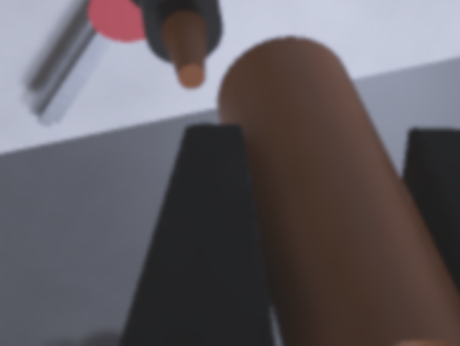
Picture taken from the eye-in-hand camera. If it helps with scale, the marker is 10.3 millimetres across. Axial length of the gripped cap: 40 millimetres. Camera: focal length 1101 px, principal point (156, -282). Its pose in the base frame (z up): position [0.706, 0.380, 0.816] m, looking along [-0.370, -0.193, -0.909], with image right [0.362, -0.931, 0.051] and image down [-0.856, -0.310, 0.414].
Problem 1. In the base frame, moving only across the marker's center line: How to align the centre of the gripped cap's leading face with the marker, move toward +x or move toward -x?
-x

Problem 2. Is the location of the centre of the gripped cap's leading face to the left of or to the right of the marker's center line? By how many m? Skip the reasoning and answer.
Right, 0.0091 m

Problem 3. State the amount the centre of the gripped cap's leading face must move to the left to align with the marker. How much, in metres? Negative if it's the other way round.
0.0091

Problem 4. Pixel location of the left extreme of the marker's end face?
(177, 80)

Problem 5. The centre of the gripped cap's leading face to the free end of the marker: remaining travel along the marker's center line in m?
0.0024 m

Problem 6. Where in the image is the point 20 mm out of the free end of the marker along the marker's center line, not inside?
(212, 203)

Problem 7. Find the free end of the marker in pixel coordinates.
(191, 77)

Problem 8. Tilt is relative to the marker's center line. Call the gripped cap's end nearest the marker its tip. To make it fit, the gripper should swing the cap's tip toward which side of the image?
Right

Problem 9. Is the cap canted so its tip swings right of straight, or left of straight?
Left

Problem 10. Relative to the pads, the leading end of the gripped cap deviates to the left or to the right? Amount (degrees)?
Left, 5°

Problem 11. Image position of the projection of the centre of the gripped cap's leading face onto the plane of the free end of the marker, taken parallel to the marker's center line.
(279, 82)

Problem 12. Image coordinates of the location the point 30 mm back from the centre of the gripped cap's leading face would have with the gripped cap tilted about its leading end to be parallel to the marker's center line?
(348, 313)

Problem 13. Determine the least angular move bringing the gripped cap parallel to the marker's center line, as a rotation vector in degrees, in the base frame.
[-3, -1, 0]

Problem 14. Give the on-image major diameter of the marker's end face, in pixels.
29 px

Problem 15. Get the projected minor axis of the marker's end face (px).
25 px

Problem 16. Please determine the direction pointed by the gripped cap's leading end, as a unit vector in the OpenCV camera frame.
[-0.11, -0.25, 0.96]

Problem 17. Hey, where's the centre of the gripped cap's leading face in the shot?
(283, 95)

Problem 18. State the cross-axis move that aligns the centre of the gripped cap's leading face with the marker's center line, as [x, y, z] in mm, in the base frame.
[-2.5, 9.3, -0.1]

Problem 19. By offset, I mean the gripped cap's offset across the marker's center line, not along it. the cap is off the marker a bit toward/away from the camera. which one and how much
away, 3.0 mm

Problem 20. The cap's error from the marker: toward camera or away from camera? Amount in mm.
Away from camera, 3.0 mm.

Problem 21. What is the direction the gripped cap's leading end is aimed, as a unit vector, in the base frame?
[-0.18, 0.00, -0.98]
